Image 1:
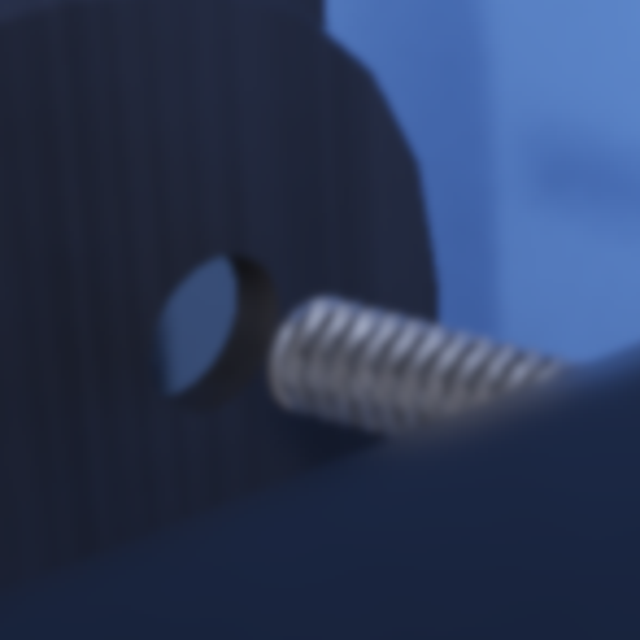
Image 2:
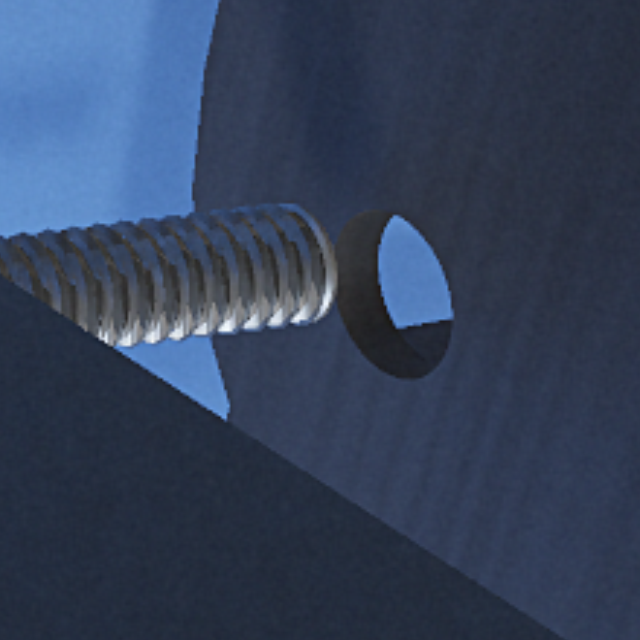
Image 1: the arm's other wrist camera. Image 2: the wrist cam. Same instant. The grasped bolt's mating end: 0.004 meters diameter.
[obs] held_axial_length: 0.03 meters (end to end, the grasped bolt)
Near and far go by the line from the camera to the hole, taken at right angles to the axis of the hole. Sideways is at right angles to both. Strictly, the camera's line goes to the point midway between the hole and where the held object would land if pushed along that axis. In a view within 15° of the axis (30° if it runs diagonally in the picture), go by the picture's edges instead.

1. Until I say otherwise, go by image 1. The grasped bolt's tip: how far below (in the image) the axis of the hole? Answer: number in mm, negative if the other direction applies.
-0.4

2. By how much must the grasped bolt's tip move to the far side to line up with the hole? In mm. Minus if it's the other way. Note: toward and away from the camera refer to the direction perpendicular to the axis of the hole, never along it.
-1.6

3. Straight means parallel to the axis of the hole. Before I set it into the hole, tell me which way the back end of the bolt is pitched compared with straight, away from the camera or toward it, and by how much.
Away from the camera by 2°

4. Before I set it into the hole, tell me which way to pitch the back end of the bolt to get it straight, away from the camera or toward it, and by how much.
Toward the camera by 2°

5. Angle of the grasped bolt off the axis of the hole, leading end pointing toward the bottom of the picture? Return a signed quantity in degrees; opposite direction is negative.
2

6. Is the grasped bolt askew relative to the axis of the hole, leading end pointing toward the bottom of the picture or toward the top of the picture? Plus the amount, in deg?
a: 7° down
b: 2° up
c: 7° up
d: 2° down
d

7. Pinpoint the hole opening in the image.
(217, 334)

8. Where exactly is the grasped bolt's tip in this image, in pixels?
(307, 351)

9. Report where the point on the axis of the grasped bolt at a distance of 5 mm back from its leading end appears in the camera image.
(429, 383)

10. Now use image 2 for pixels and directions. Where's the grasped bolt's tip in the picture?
(303, 261)

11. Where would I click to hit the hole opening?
(389, 294)

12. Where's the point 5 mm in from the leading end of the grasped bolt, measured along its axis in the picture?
(169, 278)

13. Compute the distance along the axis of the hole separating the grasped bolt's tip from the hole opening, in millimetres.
2.4 mm

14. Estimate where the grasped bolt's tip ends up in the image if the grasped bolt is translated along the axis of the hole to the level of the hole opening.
(363, 251)

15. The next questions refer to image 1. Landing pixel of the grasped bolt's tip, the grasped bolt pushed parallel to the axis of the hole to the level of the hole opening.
(252, 334)
